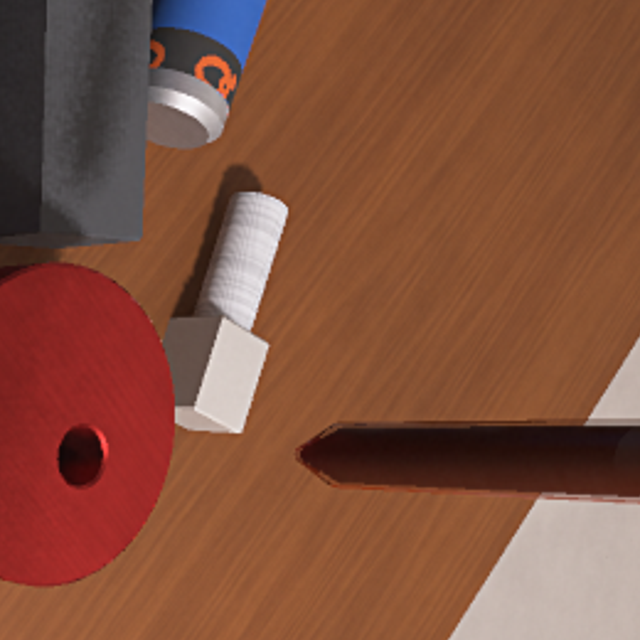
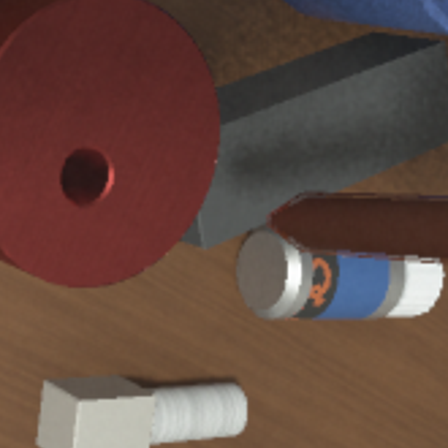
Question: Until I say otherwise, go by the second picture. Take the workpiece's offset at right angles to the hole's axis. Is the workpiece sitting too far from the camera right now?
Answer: Yes
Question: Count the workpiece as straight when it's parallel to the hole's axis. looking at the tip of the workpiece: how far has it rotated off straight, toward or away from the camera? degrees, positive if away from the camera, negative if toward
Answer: +2°
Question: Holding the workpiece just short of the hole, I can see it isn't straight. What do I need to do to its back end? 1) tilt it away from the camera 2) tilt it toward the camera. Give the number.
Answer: 1
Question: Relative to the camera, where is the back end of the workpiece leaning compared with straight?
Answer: Toward the camera
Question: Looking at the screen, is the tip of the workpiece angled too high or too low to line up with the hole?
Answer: Too low
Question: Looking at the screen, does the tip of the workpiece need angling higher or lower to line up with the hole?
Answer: Higher
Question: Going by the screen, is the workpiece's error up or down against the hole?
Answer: The error is up on the screen.
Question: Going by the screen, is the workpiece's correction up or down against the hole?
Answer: The correction is down on the screen.
